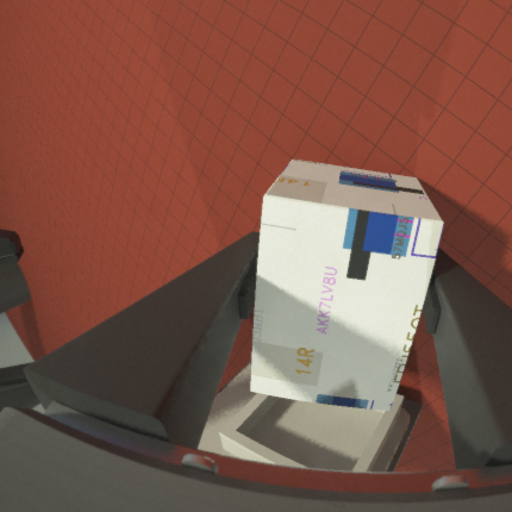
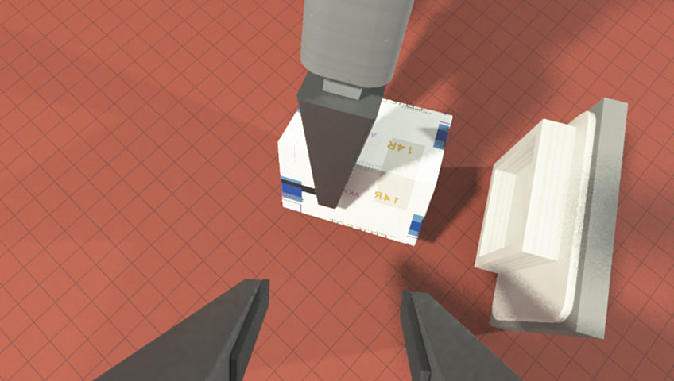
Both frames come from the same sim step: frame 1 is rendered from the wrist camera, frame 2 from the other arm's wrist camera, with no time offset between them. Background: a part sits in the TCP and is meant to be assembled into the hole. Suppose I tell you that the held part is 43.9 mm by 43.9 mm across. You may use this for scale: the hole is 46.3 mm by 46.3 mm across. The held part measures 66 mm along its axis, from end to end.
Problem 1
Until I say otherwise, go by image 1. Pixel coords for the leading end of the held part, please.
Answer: (325, 360)
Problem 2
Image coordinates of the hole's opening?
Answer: (316, 417)
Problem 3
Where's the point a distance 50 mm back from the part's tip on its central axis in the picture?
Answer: (346, 236)
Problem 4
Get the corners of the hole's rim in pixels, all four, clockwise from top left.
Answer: (296, 364), (390, 400), (344, 483), (235, 430)
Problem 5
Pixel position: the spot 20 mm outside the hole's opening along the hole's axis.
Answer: (318, 387)
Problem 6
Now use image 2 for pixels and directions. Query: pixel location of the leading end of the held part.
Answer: (433, 181)
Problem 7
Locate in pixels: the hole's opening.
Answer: (505, 200)
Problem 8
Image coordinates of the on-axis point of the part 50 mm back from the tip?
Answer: (330, 153)
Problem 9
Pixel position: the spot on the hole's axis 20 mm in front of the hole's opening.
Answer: (461, 188)
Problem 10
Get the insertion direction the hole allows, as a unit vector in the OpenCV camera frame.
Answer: [0.96, 0.26, -0.06]
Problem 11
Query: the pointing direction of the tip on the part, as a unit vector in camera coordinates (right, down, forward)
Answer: [0.95, 0.27, -0.17]
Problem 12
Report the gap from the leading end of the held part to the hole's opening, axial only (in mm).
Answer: 32.5 mm
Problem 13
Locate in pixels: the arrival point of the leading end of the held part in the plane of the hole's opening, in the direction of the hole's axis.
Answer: (503, 200)
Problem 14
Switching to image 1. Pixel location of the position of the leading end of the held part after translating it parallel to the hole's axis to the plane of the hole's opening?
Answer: (321, 413)
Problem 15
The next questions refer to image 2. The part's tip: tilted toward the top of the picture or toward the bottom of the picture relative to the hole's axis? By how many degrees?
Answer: 0°
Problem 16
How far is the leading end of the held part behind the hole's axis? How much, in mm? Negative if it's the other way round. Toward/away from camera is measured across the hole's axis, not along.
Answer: 3.0
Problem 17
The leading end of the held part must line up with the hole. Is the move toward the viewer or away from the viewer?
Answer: toward
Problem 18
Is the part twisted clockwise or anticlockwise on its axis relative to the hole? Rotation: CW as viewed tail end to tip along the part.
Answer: anticlockwise
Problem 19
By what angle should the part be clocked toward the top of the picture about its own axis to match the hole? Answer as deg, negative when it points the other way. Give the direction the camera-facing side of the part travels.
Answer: -23
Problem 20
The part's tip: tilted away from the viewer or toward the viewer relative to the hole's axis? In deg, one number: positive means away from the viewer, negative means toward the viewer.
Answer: -6
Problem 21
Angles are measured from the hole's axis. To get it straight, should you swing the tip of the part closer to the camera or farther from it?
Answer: farther
